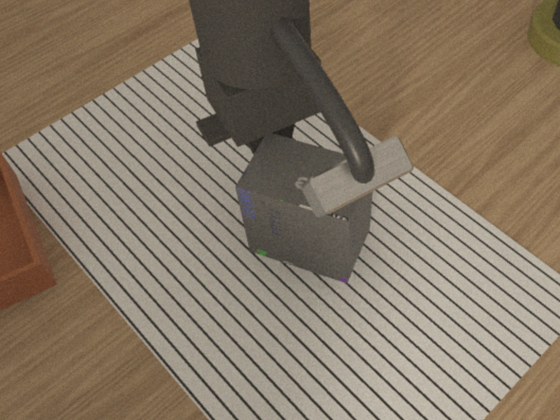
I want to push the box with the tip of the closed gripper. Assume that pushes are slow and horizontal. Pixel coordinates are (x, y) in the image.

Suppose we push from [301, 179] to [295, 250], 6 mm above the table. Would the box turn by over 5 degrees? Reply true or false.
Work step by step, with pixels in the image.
In the image, it goes mostly down.
The center of mass is at [308, 209]. Projected to the push's height, it's at [310, 236].
The push's line passes left of the center of mass.
Pushing down, left of the center of mass, turns it counterclockwise.
Answer: true
